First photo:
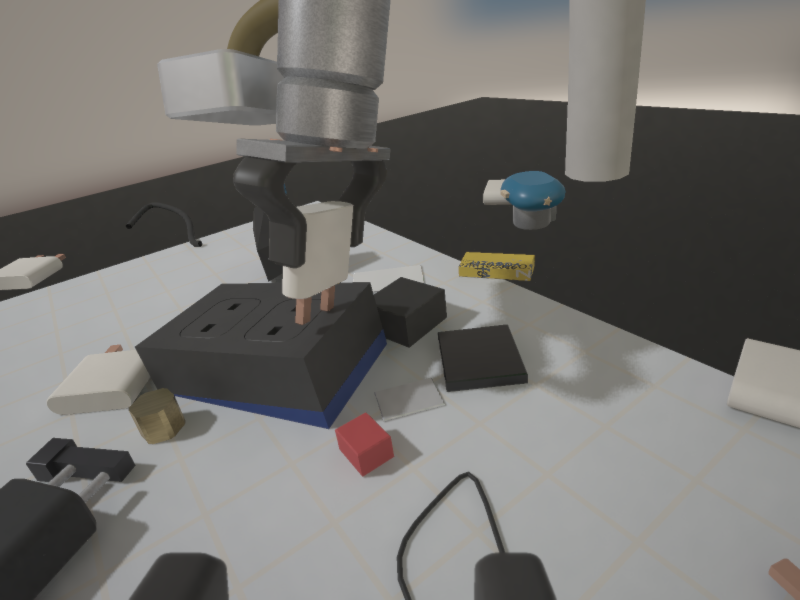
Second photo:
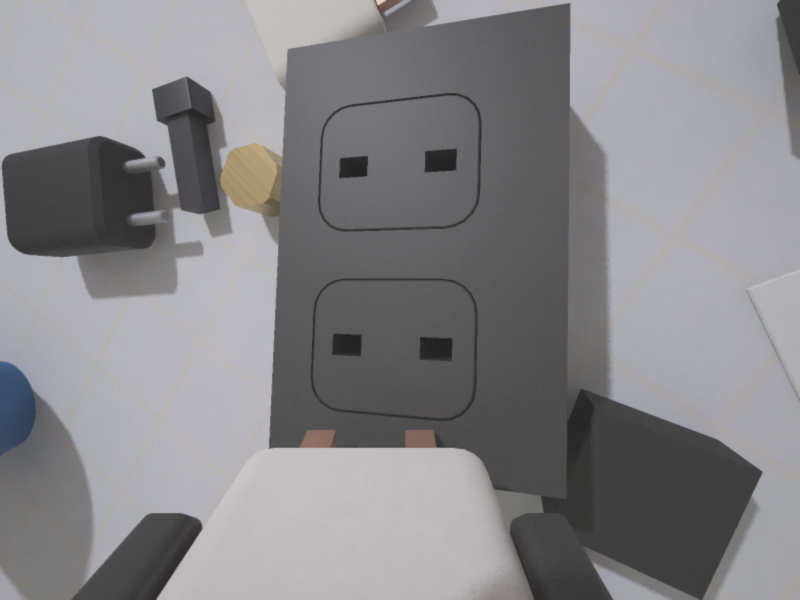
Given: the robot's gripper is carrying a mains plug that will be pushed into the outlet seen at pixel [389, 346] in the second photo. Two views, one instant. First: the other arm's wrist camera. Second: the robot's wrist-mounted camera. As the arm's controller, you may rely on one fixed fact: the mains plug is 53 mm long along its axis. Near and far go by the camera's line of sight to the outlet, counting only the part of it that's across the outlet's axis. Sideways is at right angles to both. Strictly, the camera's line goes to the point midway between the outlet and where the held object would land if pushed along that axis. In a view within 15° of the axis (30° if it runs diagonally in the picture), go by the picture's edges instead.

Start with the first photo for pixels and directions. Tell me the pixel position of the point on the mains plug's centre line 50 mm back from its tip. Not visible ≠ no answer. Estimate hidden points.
(321, 213)
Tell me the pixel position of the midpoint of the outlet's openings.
(287, 318)
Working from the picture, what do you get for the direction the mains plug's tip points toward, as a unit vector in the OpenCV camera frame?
[-0.11, 0.94, 0.31]
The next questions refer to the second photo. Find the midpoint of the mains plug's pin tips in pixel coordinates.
(370, 437)
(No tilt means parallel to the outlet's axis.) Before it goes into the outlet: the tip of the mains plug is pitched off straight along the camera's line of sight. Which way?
Away from the lens
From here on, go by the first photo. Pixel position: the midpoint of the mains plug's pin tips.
(315, 315)
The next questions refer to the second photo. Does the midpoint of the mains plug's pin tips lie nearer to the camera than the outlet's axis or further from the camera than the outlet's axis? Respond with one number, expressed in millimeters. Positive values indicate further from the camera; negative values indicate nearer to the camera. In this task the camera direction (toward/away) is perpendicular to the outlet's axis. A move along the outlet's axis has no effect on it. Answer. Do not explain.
13
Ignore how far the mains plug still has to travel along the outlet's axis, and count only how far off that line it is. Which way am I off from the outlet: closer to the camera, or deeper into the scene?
Deeper into the scene.
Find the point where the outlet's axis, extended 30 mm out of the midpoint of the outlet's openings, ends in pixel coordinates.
(340, 356)
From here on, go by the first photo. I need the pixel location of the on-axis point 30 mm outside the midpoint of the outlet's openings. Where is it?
(268, 266)
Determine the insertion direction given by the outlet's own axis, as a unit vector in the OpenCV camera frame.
[0.20, 0.87, 0.44]
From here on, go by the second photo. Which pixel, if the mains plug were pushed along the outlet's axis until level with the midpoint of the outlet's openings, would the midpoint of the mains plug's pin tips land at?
(376, 432)
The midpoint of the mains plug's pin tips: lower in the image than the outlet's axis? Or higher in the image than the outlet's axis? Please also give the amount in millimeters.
lower, 16 mm
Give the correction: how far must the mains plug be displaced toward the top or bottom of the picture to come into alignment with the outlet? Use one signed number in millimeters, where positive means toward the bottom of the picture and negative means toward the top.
-16 mm
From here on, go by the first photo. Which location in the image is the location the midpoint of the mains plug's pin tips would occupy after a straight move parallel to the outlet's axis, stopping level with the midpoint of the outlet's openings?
(317, 322)
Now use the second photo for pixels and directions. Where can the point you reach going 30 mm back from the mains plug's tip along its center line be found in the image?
(357, 536)
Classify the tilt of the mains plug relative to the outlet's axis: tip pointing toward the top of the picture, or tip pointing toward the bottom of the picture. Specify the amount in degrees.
up, 19.0°
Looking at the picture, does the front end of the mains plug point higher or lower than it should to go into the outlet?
higher
